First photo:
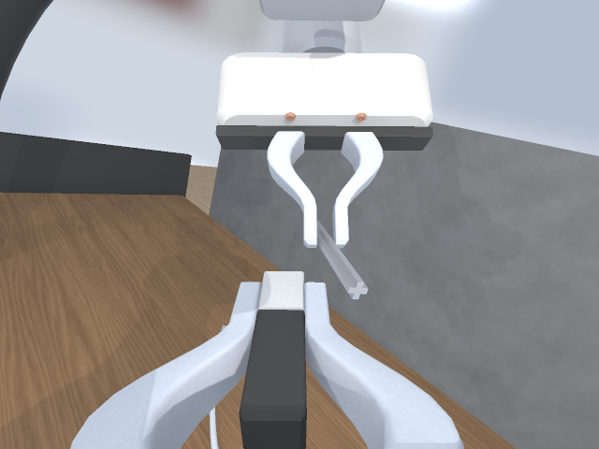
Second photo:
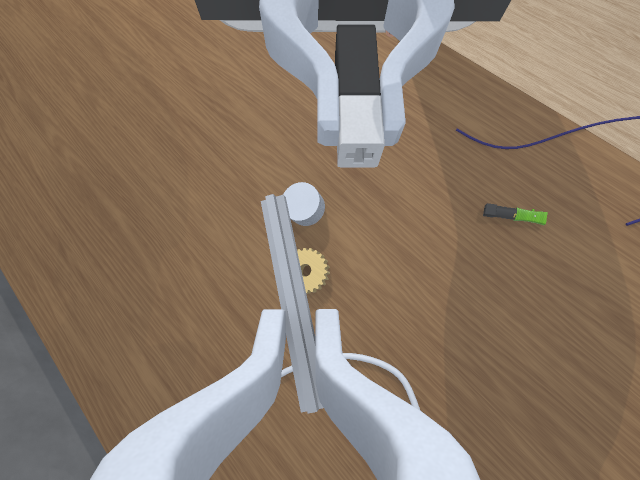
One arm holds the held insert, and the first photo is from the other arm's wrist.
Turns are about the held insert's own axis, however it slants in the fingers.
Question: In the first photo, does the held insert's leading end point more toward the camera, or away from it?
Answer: toward
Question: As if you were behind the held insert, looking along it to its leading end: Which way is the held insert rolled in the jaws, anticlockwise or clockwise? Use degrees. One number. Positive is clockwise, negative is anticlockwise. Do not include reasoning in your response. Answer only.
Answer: -12
